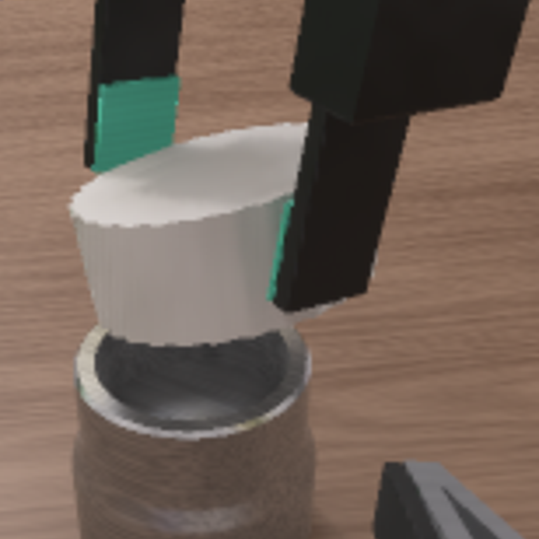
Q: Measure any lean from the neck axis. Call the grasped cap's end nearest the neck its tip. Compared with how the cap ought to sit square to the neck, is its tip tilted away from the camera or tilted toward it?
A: Toward it
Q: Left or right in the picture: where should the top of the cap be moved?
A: Right
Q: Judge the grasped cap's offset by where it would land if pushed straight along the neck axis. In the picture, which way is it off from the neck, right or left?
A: right
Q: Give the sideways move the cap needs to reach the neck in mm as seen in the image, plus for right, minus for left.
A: -8.7 mm
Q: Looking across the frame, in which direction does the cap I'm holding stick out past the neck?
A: To the right.
